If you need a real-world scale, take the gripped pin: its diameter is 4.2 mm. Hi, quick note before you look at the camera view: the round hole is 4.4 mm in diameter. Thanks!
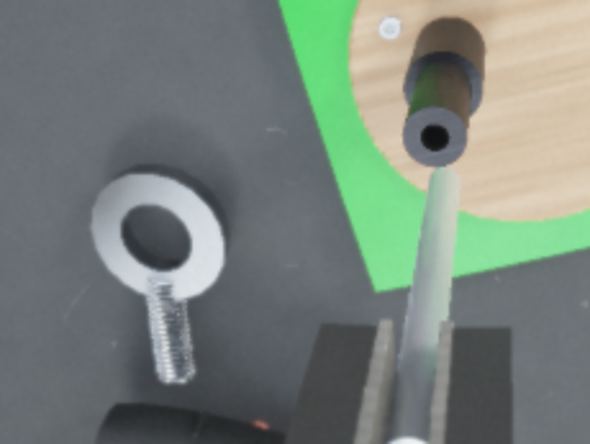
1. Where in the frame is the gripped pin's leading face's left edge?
[429, 178]

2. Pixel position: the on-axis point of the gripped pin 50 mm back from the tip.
[413, 421]

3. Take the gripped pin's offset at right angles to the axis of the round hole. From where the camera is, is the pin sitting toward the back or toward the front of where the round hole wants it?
front

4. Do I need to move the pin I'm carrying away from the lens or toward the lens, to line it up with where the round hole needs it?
I need to move it away from the lens.

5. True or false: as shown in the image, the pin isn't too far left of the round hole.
True

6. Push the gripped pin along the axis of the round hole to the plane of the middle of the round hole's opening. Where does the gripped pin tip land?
[450, 136]

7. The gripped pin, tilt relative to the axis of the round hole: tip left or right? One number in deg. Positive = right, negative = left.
0

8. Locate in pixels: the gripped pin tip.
[444, 181]

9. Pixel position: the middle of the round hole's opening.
[434, 137]

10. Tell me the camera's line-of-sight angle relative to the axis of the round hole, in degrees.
23 deg

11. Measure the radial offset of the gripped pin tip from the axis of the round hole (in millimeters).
2.4 mm
